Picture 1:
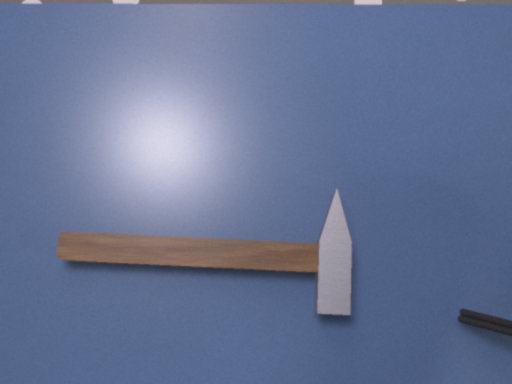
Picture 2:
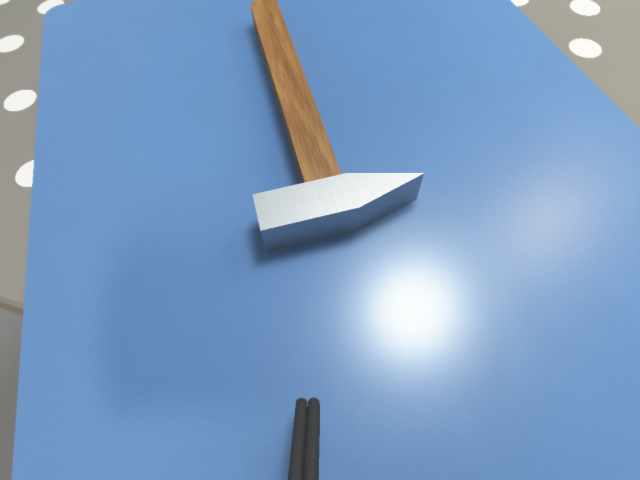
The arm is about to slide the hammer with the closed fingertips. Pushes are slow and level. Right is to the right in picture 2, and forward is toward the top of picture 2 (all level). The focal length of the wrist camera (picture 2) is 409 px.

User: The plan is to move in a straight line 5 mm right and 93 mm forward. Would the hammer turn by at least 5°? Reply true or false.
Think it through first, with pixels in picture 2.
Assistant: The push goes from [308, 406] to [321, 202].
In picture 2, it goes mostly up.
The center of mass is at [320, 190].
The push's line passes through the center of mass.
Pushing up, through the center of mass, slides it with almost no turn.
Answer: false

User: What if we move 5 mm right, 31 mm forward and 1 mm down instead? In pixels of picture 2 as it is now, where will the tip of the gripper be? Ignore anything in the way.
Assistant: [321, 325]
